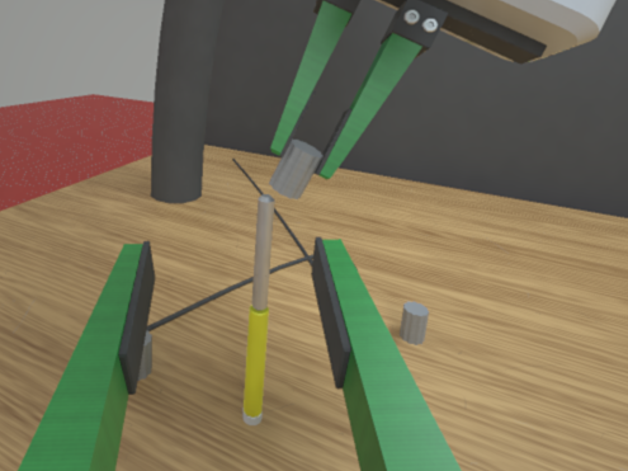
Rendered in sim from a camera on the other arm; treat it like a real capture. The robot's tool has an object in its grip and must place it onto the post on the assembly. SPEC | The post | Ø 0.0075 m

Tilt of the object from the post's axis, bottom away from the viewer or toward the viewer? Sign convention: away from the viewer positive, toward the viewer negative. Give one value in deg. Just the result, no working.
3

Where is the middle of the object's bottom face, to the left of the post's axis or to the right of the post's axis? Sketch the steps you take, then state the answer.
Bottom at [284, 189], post at [266, 195]
Gap along the axis ≈ 3.4 mm
Pushed straight on, it lands at [284, 196]
Its miss has a component of 17.7 px to the right
Scale that way ≈ 2.22 px/mm
Offset = 17.7 / 2.22 = 8.0 mm
Answer: right

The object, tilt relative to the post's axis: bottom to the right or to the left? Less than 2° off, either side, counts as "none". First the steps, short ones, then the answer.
Bottom at [284, 189]
20 mm back along its center line: [304, 151]
If it were straight, that would be at [288, 146]
The difference has a component of 17.2 px to the right
At about 2.3 px/mm, that's 17.2 / 2.3 = 7.5 mm
Its upper end leans asin(7.5 / 20) = 22° that way, so its bottom points to the left
Answer: left
